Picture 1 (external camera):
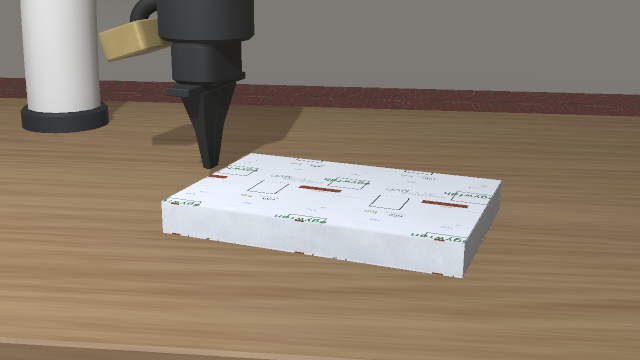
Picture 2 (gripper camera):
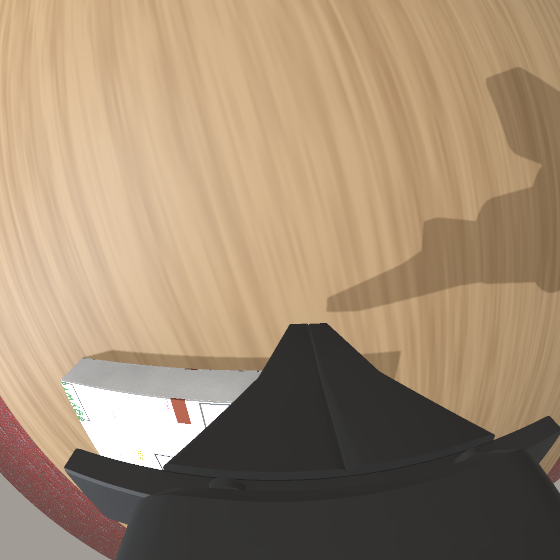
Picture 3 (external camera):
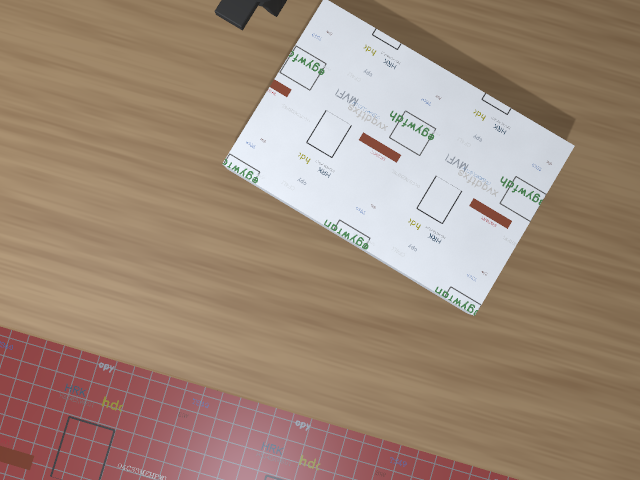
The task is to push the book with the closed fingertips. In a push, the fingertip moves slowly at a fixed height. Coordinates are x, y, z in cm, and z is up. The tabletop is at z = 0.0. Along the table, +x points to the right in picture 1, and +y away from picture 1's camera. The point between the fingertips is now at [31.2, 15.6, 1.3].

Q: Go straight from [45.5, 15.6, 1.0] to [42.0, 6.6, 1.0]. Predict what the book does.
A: It slides along with almost no turn.
